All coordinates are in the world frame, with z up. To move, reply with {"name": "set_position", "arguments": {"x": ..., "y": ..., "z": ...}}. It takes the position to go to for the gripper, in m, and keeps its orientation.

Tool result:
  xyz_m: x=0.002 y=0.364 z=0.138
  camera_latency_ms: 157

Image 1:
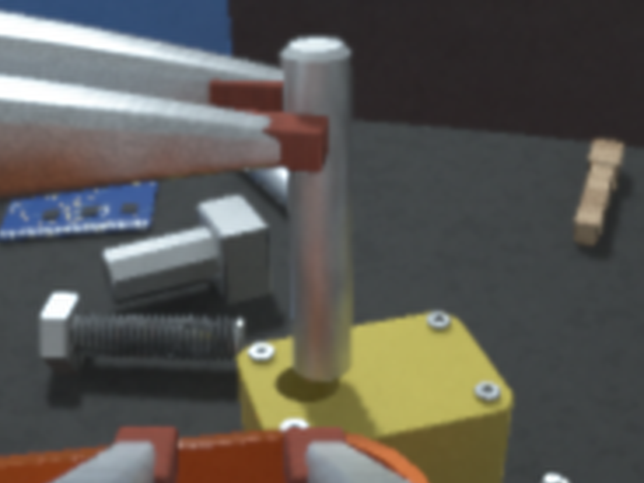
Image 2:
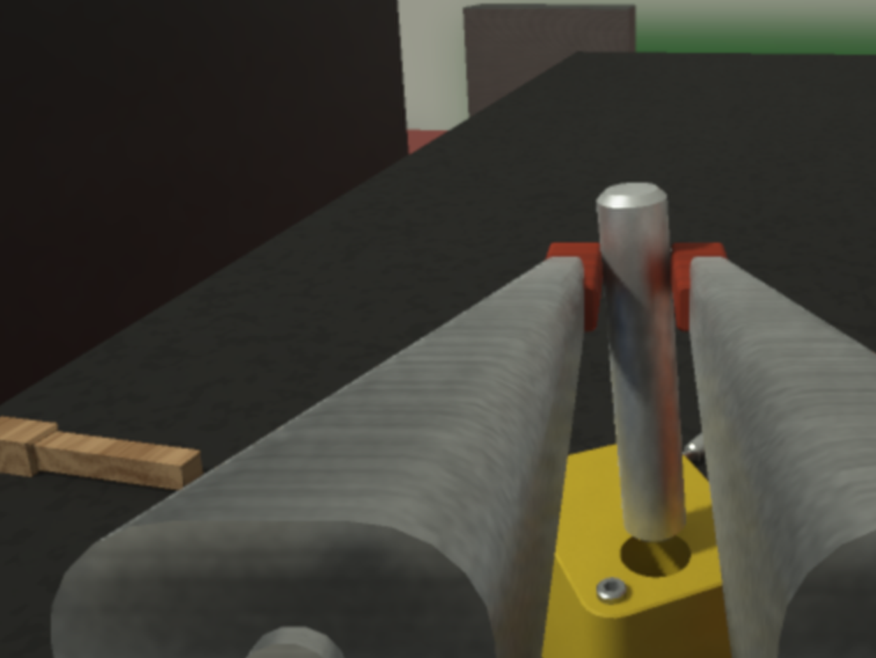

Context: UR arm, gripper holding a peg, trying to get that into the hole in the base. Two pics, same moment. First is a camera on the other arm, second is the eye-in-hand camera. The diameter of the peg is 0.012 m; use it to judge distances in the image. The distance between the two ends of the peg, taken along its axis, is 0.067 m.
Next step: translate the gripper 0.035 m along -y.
{"name": "set_position", "arguments": {"x": 0.002, "y": 0.329, "z": 0.138}}
